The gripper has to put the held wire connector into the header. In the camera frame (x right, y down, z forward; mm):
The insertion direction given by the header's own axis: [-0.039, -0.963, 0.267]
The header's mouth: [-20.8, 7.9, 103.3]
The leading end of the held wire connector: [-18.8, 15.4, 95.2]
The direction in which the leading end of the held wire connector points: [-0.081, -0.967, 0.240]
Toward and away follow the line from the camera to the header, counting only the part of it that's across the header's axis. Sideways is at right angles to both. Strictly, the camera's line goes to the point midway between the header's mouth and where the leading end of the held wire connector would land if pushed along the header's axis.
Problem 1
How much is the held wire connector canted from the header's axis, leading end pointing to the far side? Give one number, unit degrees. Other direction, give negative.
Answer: -1

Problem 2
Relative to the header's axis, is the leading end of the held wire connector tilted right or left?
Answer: left

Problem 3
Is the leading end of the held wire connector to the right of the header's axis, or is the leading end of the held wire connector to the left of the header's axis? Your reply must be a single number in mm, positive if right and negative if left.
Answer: 0.5

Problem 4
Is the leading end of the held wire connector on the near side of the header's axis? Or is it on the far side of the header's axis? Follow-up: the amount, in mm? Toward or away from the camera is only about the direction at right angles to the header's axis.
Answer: near side, 6.0 mm
